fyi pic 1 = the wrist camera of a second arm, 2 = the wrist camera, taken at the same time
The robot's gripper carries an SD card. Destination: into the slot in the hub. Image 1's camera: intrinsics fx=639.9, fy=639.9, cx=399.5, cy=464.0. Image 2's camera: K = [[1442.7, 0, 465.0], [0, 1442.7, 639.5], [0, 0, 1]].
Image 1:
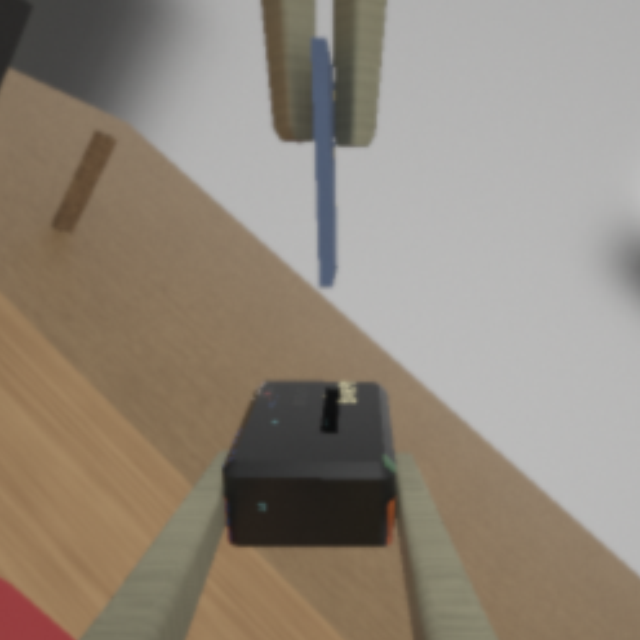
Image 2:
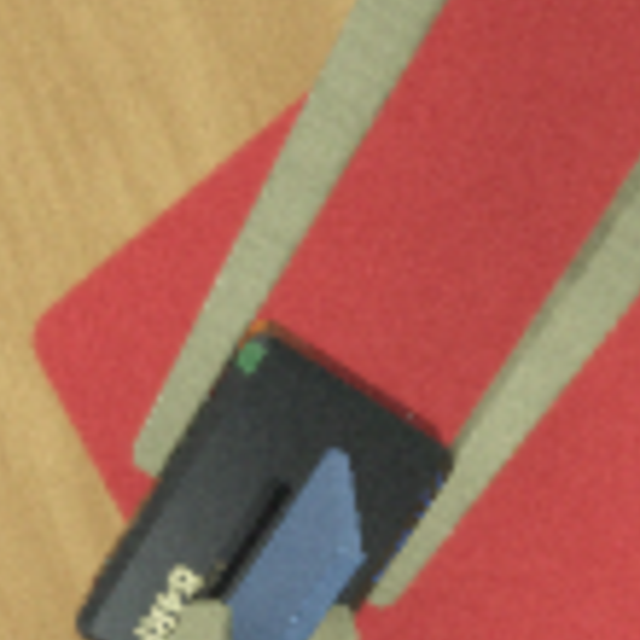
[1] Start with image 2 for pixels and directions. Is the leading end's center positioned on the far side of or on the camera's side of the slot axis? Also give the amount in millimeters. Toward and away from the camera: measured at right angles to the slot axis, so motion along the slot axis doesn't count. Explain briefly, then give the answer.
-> Image 2: leading end at (277, 545), slot at (228, 564)
Image 1: leading end at (329, 277), slot at (331, 408)
Let g be the gap along the axis, d the offset away from image 2's camera, and s the offset to the right in image 2
s ≈ 5.4 mm
In image 2 it looks -2.6 mm out along the axis: 0.29 g + 0.96 d - 0.05 s = -2.6
In image 1 it looks 21.9 mm out along the axis: 0.93 g + 0.33 d - 0.15 s = 21.9
Solving: g = 28.3 mm, d = -11.0 mm
Answer: Camera's side, 11.0 mm

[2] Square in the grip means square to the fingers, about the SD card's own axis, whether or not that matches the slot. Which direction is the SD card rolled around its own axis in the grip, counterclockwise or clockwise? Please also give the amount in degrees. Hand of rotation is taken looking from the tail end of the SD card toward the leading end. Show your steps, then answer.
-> Across its leading end, its midline runs from (269, 540) to (286, 550)
Square in the fingers, that would run from (267, 545) to (288, 545)
So it's rolled about 32° clockwise
Answer: Clockwise, 32°
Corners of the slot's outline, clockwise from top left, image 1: (325, 387), (340, 387), (337, 433), (319, 432)
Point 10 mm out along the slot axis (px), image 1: (330, 361)
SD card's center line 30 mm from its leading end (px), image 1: (323, 69)
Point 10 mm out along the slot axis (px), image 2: (225, 588)
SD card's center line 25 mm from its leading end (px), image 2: (276, 636)
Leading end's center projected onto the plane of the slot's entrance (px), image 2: (278, 481)
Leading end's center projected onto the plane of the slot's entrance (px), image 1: (330, 432)
